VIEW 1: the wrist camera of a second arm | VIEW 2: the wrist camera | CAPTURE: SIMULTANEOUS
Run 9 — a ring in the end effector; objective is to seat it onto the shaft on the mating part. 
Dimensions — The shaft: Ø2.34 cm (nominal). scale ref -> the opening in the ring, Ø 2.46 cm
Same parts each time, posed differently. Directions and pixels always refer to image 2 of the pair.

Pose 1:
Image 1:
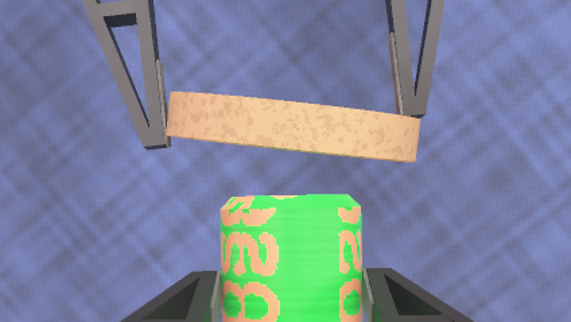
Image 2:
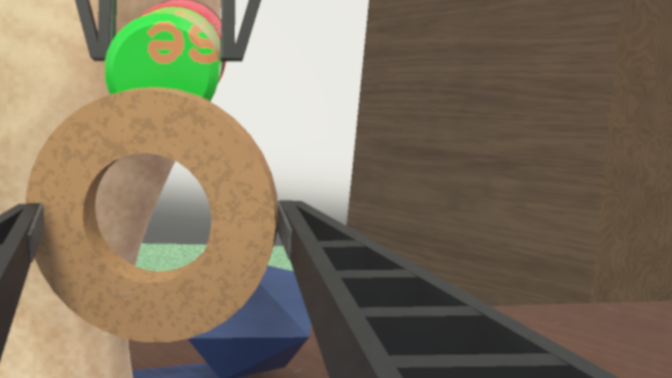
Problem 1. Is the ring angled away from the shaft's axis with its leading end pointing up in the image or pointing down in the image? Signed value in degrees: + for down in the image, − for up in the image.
4.2
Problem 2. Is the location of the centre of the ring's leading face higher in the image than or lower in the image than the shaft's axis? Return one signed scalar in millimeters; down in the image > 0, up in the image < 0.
25.7
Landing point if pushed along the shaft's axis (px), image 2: (160, 197)

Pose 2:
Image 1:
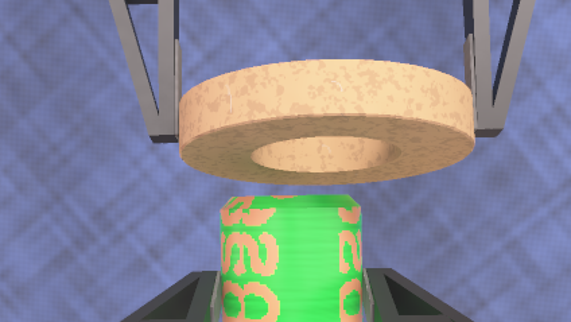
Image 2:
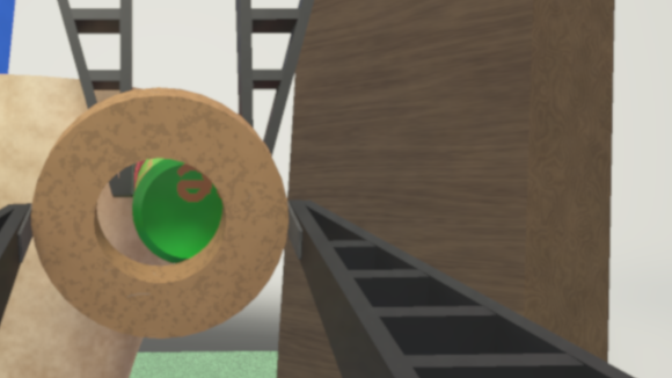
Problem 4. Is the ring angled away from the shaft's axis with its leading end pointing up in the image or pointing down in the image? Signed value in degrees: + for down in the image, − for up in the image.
-10.4
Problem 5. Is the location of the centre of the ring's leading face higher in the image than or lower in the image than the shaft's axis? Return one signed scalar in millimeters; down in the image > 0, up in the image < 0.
-1.8
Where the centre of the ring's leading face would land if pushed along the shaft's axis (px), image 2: (159, 202)

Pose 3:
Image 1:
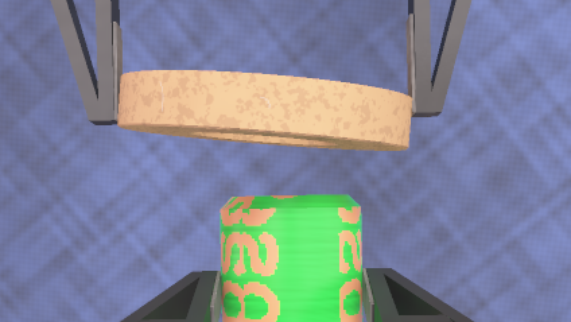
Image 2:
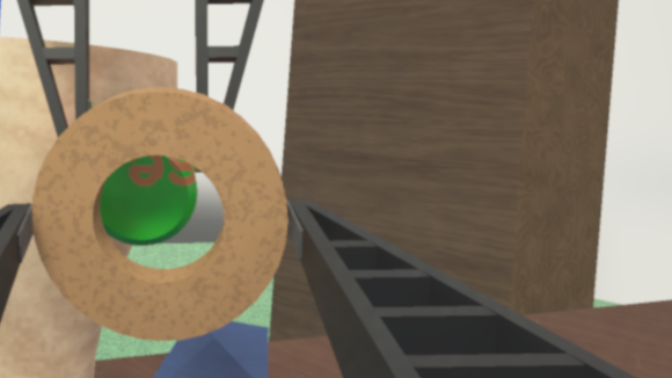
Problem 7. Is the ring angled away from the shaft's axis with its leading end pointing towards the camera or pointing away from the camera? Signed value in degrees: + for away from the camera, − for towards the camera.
1.4
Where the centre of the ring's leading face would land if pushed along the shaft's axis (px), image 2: (162, 195)
